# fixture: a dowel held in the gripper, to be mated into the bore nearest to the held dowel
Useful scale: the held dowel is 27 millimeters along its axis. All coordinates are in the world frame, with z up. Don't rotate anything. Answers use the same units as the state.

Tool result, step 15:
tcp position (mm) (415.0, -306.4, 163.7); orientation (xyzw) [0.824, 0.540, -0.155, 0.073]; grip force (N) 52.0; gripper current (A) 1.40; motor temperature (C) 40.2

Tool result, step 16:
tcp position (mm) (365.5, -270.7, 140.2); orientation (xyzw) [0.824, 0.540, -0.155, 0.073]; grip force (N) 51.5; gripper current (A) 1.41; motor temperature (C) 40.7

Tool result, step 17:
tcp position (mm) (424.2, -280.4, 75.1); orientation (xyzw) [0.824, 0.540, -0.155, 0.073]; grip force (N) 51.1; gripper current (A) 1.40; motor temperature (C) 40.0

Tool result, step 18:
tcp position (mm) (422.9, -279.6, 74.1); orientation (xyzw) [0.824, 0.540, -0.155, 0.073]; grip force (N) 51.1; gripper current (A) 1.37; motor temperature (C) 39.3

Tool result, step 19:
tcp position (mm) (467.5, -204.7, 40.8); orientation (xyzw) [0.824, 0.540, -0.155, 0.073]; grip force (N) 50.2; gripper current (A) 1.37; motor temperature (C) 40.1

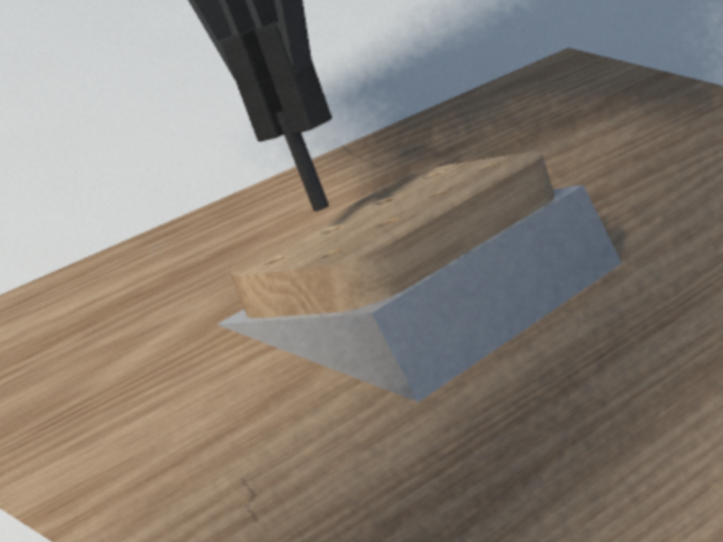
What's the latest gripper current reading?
1.37 A

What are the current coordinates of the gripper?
(467.5, -204.7, 40.8)

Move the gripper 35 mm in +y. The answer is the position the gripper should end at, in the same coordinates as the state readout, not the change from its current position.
(467.5, -169.7, 40.8)

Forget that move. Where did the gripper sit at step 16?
(365.5, -270.7, 140.2)
